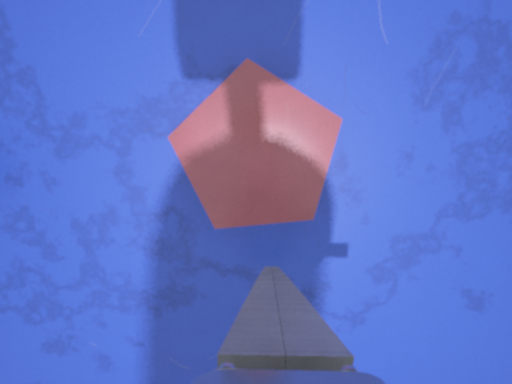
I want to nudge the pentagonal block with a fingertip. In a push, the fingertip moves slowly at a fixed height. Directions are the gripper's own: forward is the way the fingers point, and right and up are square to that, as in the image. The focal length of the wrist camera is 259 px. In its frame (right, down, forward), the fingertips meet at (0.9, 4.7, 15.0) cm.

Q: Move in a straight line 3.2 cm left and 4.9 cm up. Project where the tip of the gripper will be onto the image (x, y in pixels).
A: (214, 189)

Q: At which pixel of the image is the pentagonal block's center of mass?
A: (257, 155)

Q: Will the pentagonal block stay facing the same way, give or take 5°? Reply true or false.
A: false

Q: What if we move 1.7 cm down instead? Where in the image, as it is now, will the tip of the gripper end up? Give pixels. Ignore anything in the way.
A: (270, 297)
